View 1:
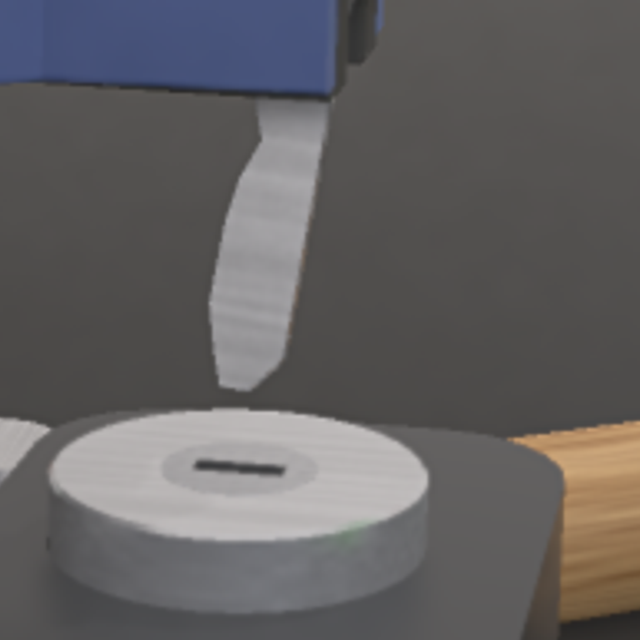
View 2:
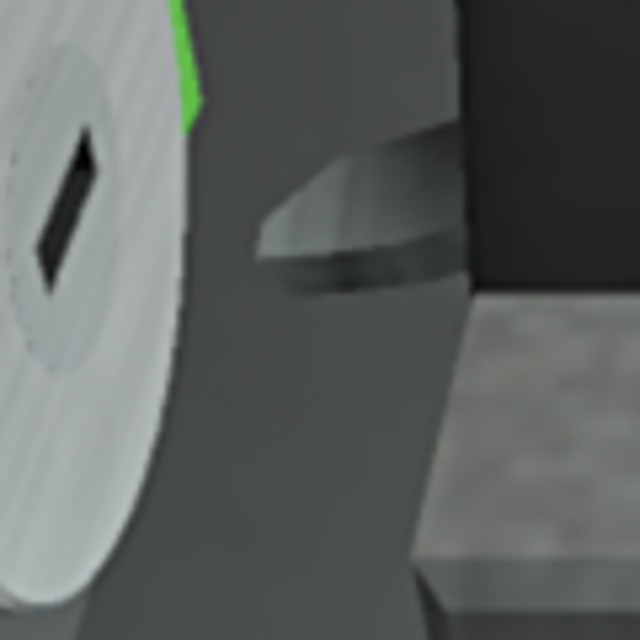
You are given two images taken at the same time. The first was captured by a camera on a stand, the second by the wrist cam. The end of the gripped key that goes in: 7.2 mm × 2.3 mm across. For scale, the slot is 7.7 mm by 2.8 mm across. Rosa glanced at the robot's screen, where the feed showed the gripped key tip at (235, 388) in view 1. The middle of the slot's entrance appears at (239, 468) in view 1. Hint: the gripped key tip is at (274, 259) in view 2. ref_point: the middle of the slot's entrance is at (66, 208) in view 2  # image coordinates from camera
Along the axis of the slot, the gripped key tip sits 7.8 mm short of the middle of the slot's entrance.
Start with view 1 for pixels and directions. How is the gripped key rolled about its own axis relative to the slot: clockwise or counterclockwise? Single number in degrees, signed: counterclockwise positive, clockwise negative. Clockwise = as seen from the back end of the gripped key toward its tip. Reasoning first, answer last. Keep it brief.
Across its tip, its midline runs from (222, 386) to (247, 390)
Matched to the slot, that would run from (222, 386) to (247, 390)
So it's rolled about 0°
Final answer: 0
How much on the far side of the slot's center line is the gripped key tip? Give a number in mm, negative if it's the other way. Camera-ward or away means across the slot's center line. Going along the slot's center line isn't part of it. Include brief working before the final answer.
View 1: tip at (235, 388), slot at (239, 468)
View 2: tip at (274, 259), slot at (66, 208)
Let g be the gap along the axis, d the offset away from view 1's camera, and s the offset to the right in view 1
s ≈ -0.6 mm
In view 1 it looks 6.5 mm out along the axis: 0.94 g + 0.33 d = 6.5
In view 2 it looks 2.1 mm across the axis (down is positive): -0.6 d - 0.8 s = 2.1
Solving: g = 7.9 mm, d = -2.7 mm
Final answer: -2.7
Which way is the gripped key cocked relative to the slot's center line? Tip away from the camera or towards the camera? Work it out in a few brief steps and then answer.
If it were straight, the gripped key would be seen about 72° from end-on
It's seen about 90° from end-on
Its back end leans 90 - 72 = 18° away from the camera, so its tip points towards the camera
Final answer: towards
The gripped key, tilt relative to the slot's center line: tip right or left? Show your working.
Tip at (235, 388)
20 mm back along its center line: (279, 149)
If it were straight, that would be at (242, 151)
The difference has a component of 37.9 px right
At about 12.2 px/mm, that's 37.9 / 12.2 = 3.1 mm
Its back end leans asin(3.1 / 20) = 9° that way, so its tip points left
Final answer: left
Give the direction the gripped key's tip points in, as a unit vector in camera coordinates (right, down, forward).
[-0.17, 0.97, -0.15]
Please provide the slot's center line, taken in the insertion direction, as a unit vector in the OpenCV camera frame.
[-0.04, 0.99, 0.16]
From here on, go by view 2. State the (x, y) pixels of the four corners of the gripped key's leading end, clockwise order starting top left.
(263, 221), (290, 260), (284, 296), (256, 257)
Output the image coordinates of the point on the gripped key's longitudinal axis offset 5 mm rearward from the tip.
(387, 221)
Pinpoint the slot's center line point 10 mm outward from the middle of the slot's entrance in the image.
(318, 207)
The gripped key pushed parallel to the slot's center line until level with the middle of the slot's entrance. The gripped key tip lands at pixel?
(80, 260)
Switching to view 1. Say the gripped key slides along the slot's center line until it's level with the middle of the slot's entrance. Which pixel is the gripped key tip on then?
(232, 479)
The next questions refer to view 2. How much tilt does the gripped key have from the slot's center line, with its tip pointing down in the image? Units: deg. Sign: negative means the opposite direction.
17
